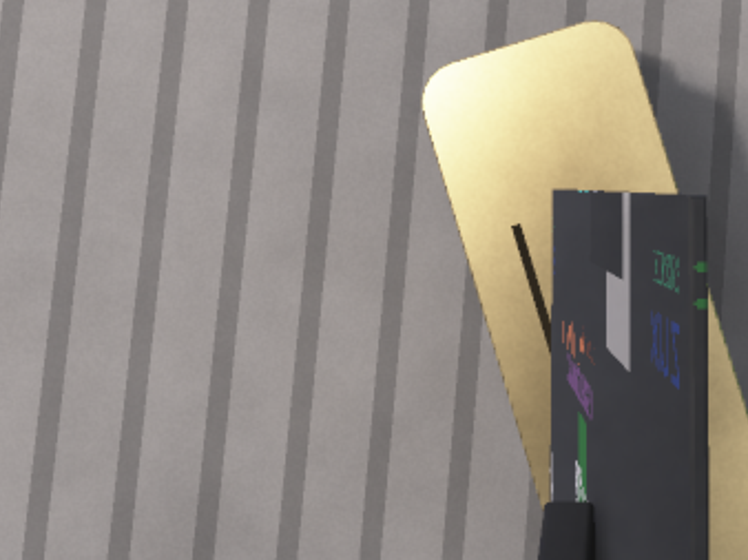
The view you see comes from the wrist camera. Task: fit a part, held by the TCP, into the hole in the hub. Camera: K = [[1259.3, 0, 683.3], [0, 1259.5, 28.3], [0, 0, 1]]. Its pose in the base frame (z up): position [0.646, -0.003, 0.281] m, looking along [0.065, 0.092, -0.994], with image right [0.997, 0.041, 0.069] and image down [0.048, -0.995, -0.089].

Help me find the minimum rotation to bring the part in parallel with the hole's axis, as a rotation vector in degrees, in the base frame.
[2, -6, 0]
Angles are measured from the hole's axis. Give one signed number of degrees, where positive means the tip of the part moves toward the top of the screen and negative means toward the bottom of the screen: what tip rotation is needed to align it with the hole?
2
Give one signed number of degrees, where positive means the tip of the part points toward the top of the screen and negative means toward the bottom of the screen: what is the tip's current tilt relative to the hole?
-2
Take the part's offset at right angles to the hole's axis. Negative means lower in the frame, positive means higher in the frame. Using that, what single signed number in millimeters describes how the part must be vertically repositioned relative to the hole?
-6.7 mm
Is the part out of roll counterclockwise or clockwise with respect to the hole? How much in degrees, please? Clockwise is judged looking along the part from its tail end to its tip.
18° clockwise
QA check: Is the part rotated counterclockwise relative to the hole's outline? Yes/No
No
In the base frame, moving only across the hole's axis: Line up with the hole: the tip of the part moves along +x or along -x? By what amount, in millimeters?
0.4 mm +x
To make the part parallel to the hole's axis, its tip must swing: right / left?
Right
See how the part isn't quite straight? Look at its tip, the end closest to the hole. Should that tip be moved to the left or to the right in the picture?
Right
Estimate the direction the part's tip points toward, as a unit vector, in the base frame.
[-0.11, -0.04, -0.99]
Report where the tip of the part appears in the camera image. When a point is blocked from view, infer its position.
(554,433)
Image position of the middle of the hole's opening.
(566,391)
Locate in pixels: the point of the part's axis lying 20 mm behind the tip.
(570,473)
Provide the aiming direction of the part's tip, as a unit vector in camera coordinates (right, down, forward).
[-0.18, 0.12, 0.98]
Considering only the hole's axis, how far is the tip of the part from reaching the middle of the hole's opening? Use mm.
Hard to tell when looking along the axis: roughly 44 to 66 mm. A look from the side would settle it.
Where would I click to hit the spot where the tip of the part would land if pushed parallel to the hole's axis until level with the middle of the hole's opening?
(566,348)
